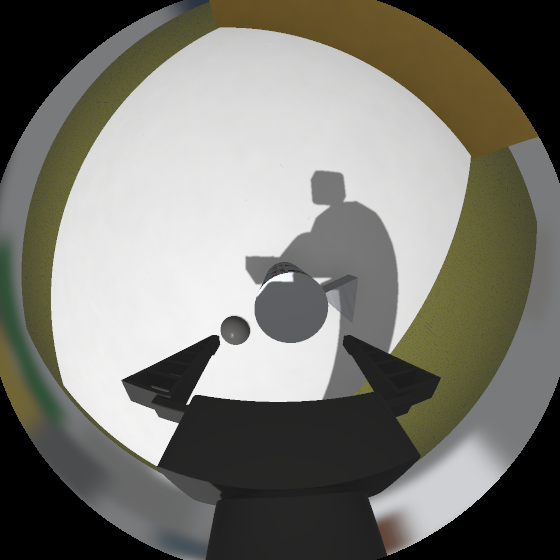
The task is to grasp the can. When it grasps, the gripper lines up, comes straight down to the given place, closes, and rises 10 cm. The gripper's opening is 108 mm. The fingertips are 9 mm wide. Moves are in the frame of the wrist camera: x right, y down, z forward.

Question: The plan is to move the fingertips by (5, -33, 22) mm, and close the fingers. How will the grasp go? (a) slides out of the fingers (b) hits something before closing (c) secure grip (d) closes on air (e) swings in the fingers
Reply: c

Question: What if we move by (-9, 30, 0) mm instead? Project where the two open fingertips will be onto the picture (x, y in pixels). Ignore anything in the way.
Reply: (213, 369) and (330, 371)

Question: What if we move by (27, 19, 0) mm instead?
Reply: (250, 361) and (367, 356)

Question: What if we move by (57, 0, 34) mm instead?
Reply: (284, 331) and (379, 326)

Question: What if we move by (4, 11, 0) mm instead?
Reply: (224, 351) and (346, 351)

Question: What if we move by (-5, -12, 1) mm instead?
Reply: (213, 326) and (338, 327)

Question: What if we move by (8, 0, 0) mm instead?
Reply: (228, 340) and (350, 339)

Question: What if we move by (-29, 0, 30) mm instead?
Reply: (203, 329) and (306, 332)

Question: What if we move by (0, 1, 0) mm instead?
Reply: (219, 341) and (342, 341)
